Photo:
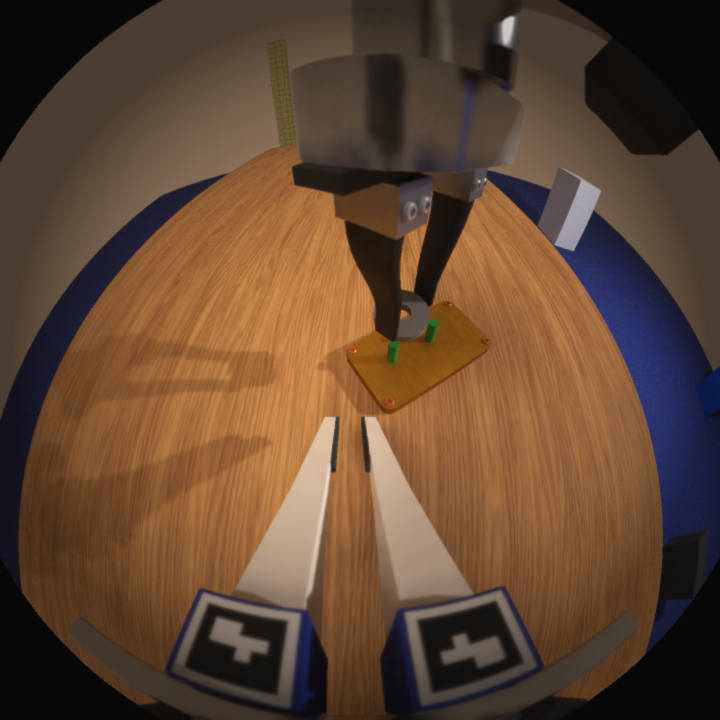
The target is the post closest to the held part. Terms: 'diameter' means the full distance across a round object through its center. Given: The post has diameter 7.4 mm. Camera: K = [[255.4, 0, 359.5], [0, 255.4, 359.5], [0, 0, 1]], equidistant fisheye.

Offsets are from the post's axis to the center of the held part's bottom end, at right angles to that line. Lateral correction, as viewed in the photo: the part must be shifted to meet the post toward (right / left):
Left
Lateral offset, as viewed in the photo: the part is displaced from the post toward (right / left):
Right
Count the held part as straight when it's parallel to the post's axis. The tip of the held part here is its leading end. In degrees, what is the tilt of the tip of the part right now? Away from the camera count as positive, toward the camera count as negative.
+11°
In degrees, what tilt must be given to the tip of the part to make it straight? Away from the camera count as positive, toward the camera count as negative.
-11°
